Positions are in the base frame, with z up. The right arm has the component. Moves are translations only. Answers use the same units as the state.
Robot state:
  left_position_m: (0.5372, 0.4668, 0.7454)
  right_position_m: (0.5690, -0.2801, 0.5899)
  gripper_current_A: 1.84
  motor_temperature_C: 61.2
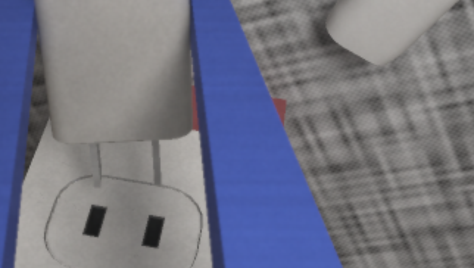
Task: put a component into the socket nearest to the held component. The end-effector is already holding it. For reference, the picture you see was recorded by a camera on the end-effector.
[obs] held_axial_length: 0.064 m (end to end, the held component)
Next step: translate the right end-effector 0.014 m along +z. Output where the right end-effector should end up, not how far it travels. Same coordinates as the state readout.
(0.5690, -0.2801, 0.6039)
